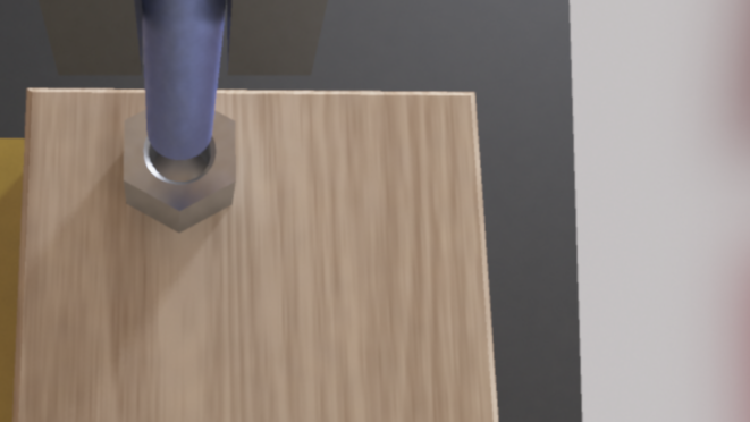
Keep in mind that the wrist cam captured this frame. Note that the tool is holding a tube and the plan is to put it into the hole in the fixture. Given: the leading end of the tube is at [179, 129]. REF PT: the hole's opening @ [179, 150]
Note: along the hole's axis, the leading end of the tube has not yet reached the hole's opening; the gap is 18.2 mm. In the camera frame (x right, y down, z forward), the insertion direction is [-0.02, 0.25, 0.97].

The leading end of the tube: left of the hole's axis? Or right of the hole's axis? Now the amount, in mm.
0.1 mm left
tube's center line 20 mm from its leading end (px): [181, 79]
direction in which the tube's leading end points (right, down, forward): [-0.03, 0.23, 0.97]
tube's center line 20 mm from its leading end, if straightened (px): [180, 78]
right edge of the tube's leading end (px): [212, 129]
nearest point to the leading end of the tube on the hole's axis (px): [180, 110]
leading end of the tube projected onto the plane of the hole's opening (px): [179, 167]
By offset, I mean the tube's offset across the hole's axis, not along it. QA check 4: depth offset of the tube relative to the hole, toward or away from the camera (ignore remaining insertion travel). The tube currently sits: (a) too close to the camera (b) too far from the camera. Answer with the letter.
a
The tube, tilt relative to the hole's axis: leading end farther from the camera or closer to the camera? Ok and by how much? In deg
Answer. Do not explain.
0.8° farther
